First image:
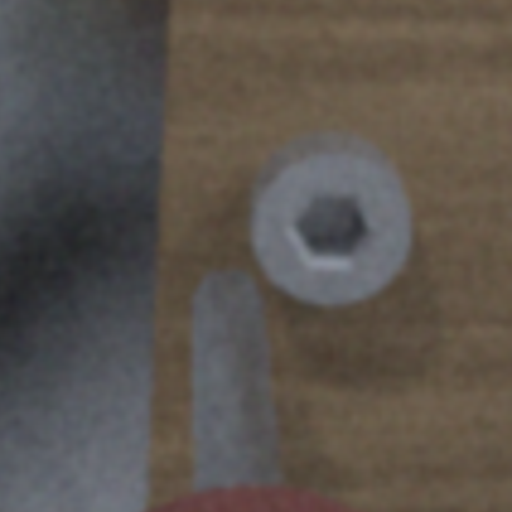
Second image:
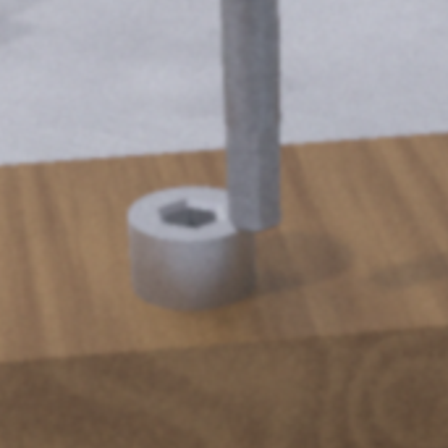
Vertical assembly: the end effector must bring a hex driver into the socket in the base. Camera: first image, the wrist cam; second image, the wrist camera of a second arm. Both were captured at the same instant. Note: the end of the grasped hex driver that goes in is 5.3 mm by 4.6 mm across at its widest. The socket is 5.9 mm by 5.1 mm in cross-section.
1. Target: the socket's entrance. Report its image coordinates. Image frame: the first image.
(332, 230)
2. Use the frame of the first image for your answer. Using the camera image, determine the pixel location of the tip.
(227, 296)
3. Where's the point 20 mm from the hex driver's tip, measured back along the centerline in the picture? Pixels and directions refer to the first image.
(232, 389)
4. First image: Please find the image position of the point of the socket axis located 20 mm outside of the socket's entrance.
(348, 313)
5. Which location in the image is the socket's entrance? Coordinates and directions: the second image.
(191, 213)
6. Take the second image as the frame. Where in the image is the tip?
(254, 222)
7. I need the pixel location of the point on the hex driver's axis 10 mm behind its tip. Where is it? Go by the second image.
(252, 121)
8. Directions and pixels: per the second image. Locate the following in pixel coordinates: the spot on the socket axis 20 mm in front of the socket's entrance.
(183, 11)
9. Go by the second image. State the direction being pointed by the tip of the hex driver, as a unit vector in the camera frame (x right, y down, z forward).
[0.01, 0.81, 0.59]
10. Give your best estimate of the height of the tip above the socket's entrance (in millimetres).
2
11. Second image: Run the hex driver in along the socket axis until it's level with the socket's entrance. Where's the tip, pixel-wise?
(254, 243)
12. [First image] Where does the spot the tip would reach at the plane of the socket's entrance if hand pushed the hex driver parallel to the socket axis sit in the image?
(227, 288)
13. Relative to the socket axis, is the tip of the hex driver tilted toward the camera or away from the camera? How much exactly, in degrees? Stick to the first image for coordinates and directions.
0°
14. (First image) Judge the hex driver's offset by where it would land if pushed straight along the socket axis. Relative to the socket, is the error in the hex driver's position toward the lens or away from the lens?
Away from the lens
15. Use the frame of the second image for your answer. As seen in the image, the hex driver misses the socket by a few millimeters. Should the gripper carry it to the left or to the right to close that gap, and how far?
To the left, 6 mm
